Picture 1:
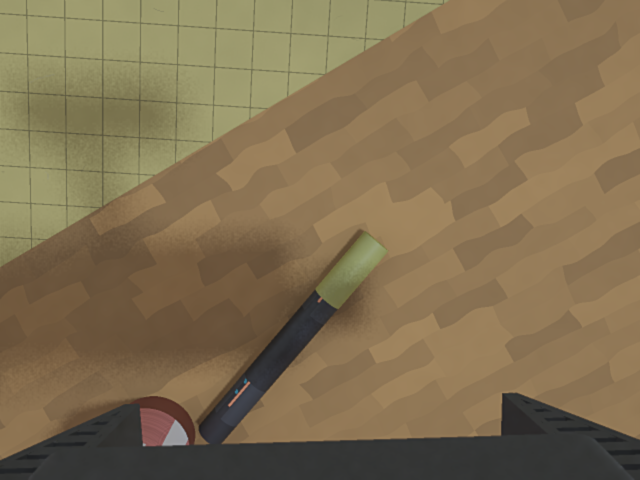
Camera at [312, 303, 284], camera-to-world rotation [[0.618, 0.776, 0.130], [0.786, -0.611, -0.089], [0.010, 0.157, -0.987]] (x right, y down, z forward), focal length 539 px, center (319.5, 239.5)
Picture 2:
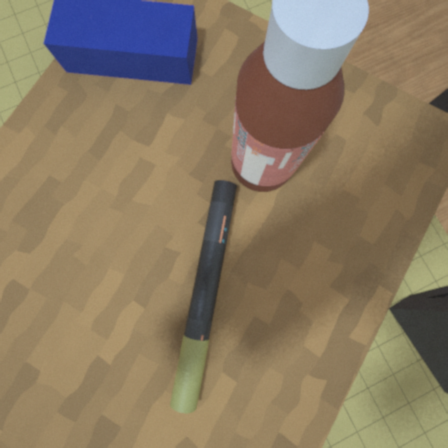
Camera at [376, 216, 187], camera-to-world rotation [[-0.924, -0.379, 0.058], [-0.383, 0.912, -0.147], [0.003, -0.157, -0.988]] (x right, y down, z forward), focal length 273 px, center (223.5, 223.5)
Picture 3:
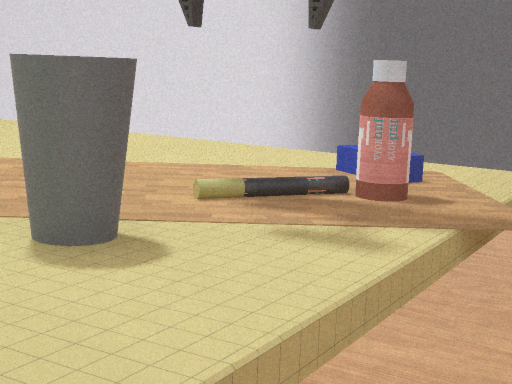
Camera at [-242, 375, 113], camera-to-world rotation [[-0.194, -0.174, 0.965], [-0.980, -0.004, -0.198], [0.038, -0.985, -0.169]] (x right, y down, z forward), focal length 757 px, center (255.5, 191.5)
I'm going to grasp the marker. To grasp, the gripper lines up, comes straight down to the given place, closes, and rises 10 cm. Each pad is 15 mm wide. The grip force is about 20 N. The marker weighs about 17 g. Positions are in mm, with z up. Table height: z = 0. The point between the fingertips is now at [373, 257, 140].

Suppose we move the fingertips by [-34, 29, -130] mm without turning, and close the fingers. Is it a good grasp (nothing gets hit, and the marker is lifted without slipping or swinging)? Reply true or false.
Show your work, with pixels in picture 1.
Open fingertips: [220, 219] and [421, 213]
Their height above the table: 10 mm
Way in: clear.
Between the pads: nothing. They close 2 mm to the side of it.
Answer: false
